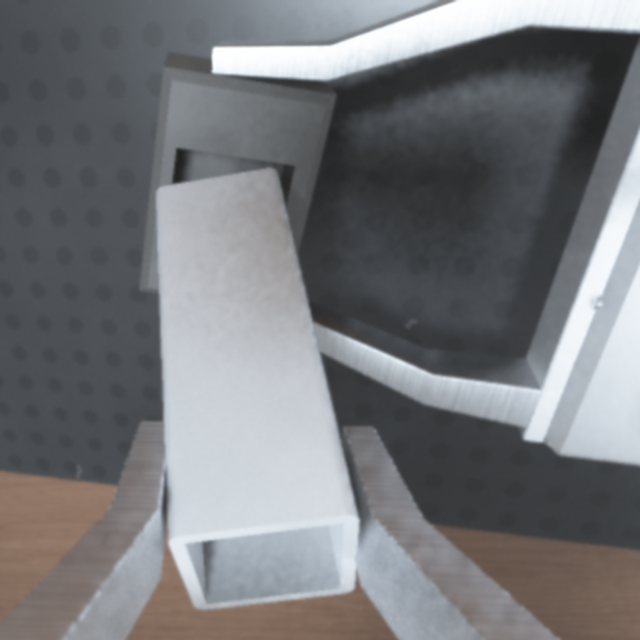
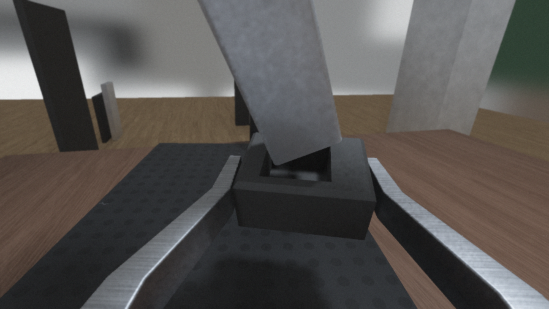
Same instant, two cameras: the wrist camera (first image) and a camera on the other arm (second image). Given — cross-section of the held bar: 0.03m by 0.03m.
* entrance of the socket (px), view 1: (225, 215)
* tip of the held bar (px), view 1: (222, 228)
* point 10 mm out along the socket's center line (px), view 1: (227, 228)
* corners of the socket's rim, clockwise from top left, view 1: (176, 147), (295, 165), (270, 276), (161, 261)
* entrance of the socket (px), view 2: (297, 156)
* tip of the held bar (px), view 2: (299, 133)
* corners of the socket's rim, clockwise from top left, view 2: (270, 136), (330, 140), (331, 182), (259, 176)
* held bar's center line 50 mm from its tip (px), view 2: (261, 19)
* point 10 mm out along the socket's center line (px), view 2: (298, 139)
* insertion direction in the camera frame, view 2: [0.03, 0.79, 0.61]
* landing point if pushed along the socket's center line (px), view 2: (299, 155)
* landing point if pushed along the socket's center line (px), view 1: (221, 212)

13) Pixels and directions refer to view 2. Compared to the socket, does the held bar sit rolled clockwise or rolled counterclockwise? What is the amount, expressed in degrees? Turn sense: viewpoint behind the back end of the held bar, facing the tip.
counterclockwise, 18 degrees

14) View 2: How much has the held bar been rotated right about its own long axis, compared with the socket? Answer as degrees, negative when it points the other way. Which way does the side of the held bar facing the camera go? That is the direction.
18

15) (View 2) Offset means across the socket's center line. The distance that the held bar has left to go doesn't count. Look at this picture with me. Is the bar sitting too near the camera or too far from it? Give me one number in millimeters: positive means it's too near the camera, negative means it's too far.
-1.2 mm

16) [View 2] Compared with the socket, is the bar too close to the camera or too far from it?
Too far

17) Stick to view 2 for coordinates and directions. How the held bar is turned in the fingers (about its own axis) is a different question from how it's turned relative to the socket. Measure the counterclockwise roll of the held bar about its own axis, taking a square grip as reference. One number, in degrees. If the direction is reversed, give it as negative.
9

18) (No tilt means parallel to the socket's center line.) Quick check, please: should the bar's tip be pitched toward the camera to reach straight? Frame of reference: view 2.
Yes

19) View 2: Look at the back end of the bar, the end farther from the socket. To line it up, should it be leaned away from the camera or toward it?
Away

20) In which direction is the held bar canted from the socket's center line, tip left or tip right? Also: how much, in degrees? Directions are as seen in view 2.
right, 16 degrees

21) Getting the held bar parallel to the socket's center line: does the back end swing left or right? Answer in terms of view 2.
right

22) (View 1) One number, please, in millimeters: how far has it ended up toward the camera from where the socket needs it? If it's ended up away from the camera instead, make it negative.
+1.0 mm

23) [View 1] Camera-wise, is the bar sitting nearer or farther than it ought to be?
nearer
